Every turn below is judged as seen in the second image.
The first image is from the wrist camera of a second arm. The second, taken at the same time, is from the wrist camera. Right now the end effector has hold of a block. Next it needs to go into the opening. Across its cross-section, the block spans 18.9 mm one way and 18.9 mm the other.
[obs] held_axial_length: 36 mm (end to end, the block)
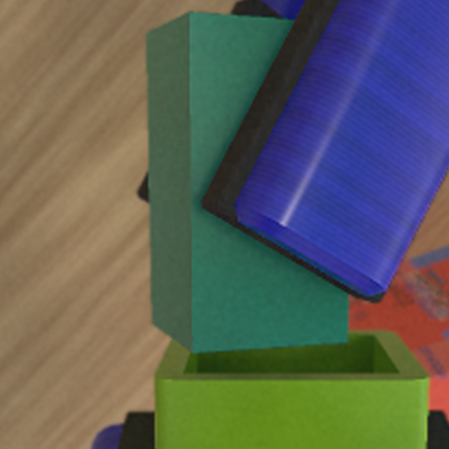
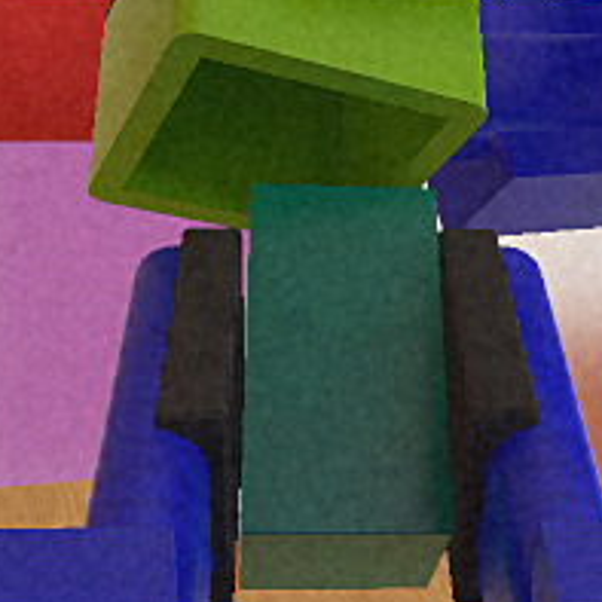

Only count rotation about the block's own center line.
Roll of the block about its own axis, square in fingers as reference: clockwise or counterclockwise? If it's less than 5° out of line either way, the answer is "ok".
ok

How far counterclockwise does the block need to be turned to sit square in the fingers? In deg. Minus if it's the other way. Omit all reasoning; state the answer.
2

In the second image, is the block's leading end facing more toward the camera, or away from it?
away
